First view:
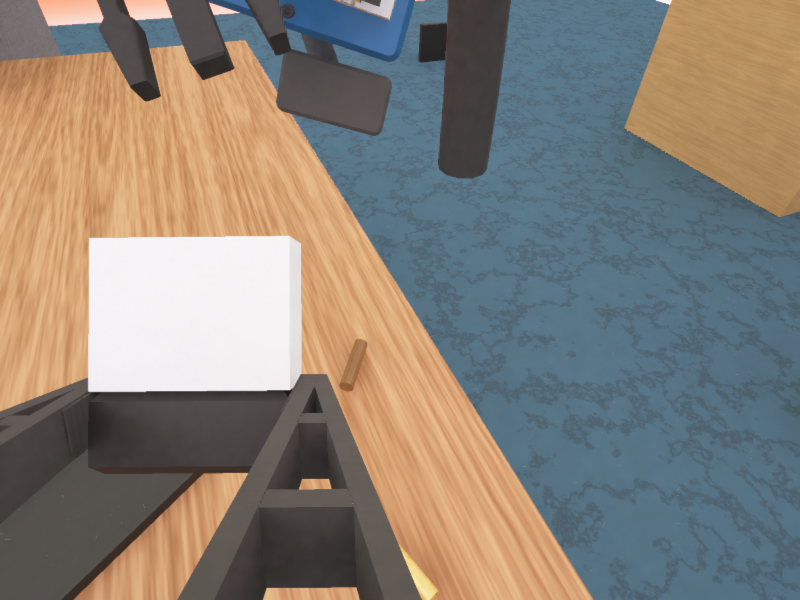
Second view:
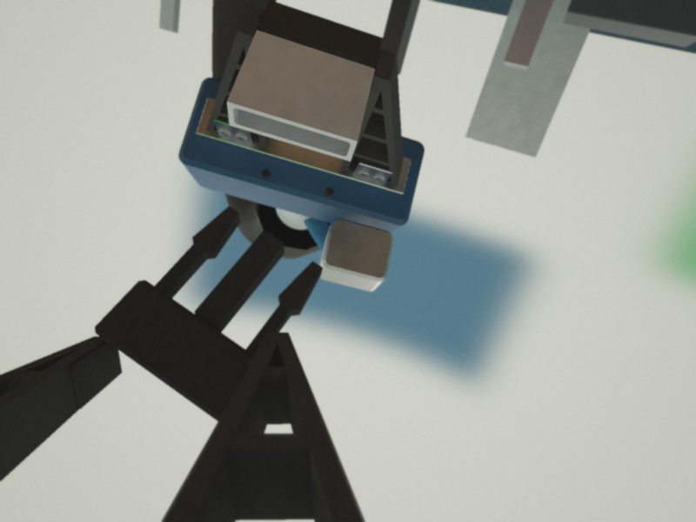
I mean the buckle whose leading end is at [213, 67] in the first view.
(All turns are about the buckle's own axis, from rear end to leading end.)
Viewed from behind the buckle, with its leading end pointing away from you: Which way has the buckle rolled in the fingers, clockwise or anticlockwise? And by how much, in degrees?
Clockwise, 12°
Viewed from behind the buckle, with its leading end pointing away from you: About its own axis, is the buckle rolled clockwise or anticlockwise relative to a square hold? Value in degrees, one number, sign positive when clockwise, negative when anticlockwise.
12
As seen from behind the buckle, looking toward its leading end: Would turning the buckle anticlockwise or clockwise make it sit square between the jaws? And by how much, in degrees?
Anticlockwise, 12°
